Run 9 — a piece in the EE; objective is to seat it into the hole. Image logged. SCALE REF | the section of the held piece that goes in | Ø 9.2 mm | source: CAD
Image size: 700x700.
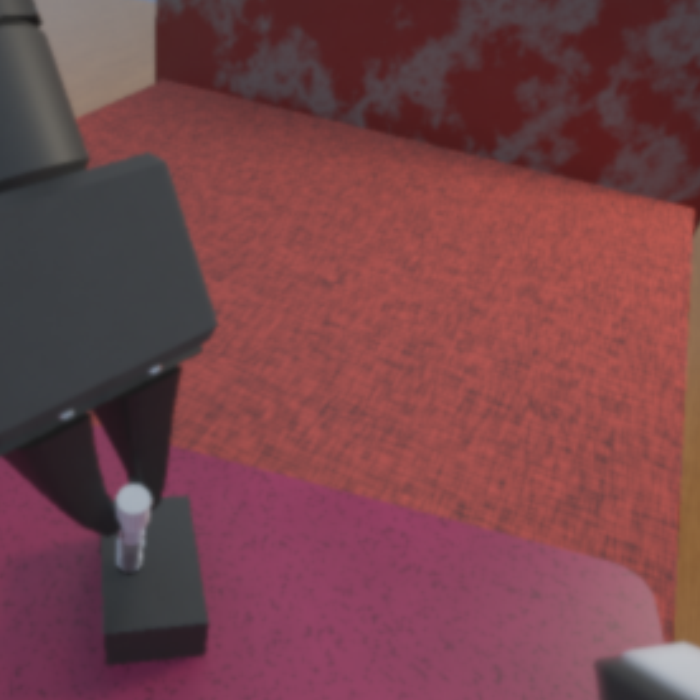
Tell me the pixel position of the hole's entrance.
(129, 564)
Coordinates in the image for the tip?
(129, 562)
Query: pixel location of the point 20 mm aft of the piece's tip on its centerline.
(130, 539)
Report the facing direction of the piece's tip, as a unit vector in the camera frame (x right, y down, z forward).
[-0.13, 0.61, 0.78]
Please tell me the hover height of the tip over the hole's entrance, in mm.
1.0 mm
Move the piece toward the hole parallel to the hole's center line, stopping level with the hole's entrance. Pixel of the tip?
(129, 564)
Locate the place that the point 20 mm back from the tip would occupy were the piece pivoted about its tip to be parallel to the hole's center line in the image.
(128, 530)
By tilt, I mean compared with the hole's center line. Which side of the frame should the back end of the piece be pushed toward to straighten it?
Left
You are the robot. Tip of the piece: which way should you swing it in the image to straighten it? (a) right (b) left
a
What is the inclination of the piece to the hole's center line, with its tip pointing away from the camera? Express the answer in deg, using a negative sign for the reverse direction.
+11
